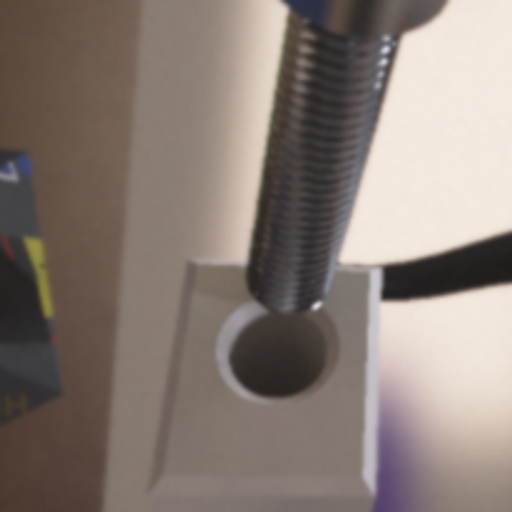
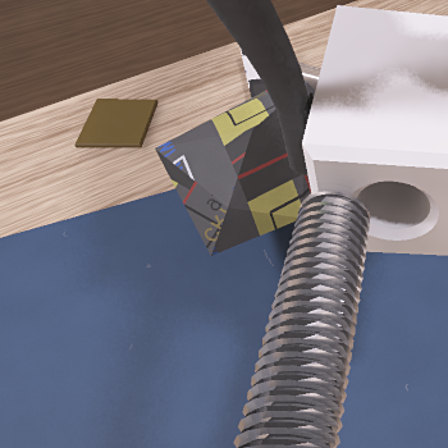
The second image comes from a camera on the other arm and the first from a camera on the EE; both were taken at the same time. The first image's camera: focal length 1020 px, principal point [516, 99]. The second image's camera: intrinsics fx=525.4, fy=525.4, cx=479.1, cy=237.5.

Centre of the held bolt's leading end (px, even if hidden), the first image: [289, 279]
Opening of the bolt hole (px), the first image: [278, 347]
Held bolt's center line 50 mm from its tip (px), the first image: [328, 102]
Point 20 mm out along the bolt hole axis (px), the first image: [280, 288]
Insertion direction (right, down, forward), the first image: [-0.19, 0.65, 0.74]
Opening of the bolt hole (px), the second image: [393, 212]
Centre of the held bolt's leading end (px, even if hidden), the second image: [335, 213]
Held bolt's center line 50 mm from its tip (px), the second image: [290, 434]
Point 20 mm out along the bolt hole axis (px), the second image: [386, 286]
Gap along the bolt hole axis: 1.8 mm
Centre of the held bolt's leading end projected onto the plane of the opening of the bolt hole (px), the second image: [336, 207]
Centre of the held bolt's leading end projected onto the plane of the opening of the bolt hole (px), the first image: [288, 284]

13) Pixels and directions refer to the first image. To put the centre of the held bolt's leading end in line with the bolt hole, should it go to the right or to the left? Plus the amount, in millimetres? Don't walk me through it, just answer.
Left, 1.3 mm

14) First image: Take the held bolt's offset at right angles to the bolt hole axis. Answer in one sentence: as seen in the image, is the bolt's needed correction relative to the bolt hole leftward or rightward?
Its needed correction is leftward.

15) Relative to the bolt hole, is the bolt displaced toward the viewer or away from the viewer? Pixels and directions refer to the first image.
Away from the viewer

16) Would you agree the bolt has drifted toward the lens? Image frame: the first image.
No

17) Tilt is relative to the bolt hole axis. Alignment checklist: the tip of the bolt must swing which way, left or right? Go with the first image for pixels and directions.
right

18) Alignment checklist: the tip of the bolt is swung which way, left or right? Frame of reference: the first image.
left
